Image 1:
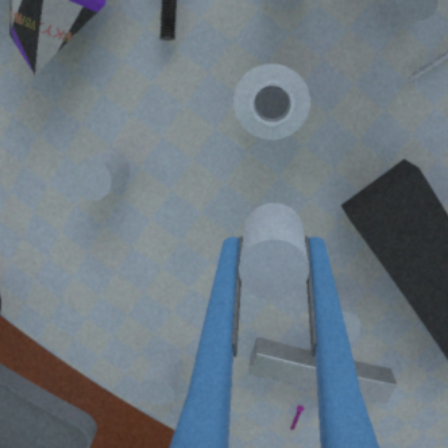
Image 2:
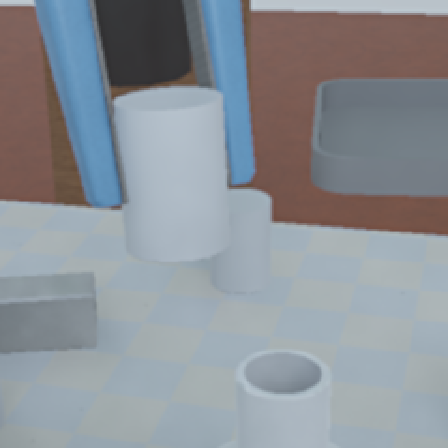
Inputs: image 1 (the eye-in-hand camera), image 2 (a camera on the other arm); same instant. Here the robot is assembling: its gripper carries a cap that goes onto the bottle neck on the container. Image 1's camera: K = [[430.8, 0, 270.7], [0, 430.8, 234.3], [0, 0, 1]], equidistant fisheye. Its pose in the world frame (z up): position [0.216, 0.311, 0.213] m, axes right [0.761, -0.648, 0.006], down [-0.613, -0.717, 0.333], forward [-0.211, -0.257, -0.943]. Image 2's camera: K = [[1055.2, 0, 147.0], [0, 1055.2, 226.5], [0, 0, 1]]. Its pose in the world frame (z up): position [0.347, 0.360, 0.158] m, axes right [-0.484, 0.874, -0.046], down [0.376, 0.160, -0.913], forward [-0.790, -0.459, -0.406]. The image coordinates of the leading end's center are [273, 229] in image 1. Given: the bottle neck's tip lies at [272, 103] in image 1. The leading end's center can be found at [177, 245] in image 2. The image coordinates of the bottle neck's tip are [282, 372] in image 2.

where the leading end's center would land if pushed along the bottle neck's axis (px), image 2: [178, 266]
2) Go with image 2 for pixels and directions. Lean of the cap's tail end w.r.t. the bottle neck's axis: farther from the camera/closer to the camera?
farther
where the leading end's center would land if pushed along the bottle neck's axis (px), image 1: [273, 225]
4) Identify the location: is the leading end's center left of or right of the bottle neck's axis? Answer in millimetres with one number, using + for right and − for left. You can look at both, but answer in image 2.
-17.7
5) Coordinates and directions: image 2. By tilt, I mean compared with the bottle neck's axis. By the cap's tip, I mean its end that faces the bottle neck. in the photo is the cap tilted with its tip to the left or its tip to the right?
right
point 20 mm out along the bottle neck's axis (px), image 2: [283, 258]
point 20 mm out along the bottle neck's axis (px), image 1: [272, 106]
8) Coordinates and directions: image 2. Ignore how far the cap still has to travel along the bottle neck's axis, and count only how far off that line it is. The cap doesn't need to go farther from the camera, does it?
No, it doesn't.
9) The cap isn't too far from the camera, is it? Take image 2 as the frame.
Yes, it is.
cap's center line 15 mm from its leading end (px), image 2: [172, 169]
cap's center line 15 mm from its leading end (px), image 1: [273, 249]
